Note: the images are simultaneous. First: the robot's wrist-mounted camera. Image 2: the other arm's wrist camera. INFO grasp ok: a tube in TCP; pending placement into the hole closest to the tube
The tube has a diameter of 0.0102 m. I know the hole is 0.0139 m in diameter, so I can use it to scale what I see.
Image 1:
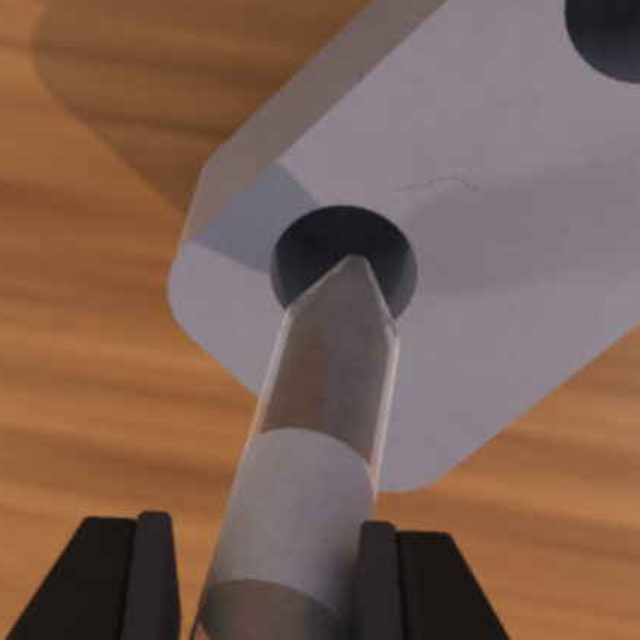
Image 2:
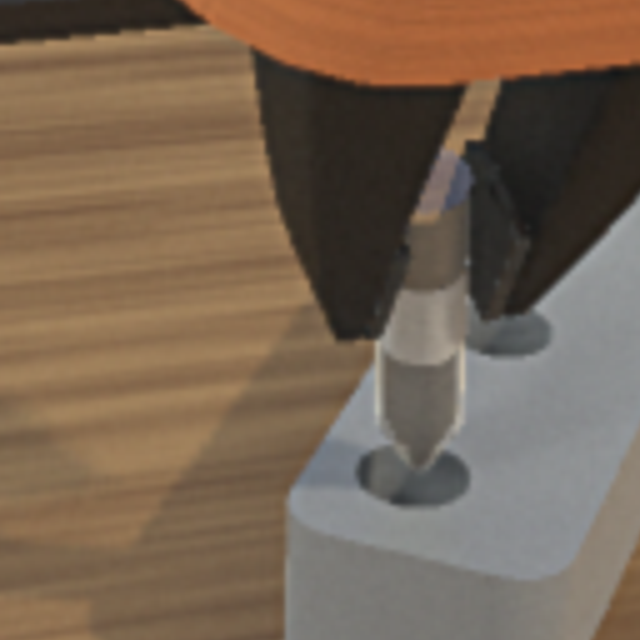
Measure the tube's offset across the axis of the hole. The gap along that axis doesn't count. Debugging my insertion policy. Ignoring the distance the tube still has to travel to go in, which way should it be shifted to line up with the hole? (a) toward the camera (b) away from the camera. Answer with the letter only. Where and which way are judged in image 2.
a
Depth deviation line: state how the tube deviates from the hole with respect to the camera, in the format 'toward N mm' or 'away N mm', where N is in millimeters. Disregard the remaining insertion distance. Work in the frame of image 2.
away 2 mm
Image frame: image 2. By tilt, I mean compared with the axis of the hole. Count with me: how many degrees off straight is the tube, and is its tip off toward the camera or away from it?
17 degrees, away from the camera.
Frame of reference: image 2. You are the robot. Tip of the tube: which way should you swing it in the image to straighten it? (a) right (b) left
b
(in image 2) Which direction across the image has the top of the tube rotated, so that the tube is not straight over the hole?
Left
